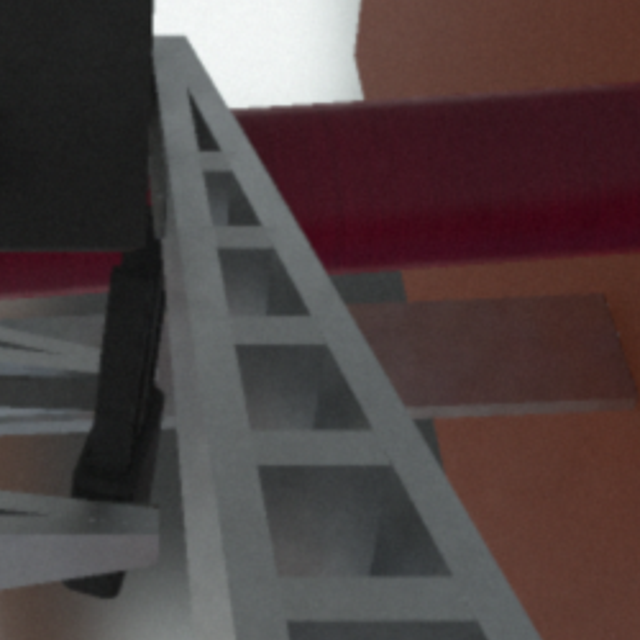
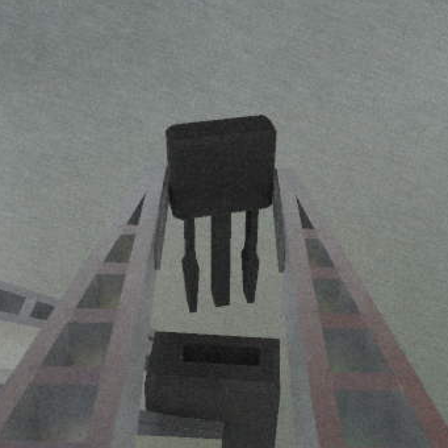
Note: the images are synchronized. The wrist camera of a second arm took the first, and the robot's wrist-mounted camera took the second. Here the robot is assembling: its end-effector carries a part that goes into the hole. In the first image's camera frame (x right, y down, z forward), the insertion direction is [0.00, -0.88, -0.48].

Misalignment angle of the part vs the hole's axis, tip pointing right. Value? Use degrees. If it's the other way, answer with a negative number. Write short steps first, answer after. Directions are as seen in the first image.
Tip at (146, 240)
30 mm back along its center line: (120, 439)
If it were straight, that would be at (139, 438)
The difference has a component of 19.1 px left
At about 7.93 px/mm, that's 19.1 / 7.93 = 2.4 mm
Its back end leans asin(2.4 / 30) = 5° that way, so its tip points right
Answer: 5
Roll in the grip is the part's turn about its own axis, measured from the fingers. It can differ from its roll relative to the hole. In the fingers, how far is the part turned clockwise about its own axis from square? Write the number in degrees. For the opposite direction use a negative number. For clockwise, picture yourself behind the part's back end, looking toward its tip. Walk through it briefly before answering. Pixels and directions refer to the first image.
Across its tip, its midline runs from (126, 236) to (166, 245)
Square in the fingers, that would run from (126, 238) to (166, 242)
So it's rolled about 13° counterclockwise
Answer: -13
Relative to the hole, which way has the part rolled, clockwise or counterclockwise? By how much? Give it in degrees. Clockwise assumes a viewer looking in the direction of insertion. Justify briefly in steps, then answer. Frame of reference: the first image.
Across its tip, its midline runs from (126, 236) to (166, 245)
Matched to the hole, that would run from (126, 239) to (166, 242)
So it's rolled about 16° counterclockwise
Answer: Counterclockwise, 16 deg
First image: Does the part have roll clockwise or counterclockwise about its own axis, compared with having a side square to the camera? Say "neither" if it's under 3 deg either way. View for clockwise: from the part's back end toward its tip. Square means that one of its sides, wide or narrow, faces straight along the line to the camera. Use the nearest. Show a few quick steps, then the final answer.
Across its tip, its midline runs from (126, 236) to (166, 245)
Square to the camera, that would run from (126, 238) to (166, 243)
So it's rolled about 9° counterclockwise
Answer: Counterclockwise
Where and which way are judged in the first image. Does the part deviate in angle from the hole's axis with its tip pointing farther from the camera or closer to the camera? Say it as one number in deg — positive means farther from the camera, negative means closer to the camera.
1
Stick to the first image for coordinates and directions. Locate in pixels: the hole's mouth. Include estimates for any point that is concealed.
(68, 175)
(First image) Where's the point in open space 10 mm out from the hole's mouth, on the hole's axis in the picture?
(68, 249)
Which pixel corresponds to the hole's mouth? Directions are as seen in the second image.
(220, 354)
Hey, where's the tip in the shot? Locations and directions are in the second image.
(220, 300)
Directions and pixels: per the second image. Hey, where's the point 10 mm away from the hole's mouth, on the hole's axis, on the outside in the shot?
(221, 321)
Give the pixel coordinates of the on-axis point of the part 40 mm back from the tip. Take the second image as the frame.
(221, 158)
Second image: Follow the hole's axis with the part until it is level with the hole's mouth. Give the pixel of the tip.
(219, 326)
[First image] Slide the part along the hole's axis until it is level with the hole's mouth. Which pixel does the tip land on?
(148, 180)
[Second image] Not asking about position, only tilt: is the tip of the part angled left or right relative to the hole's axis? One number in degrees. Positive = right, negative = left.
1
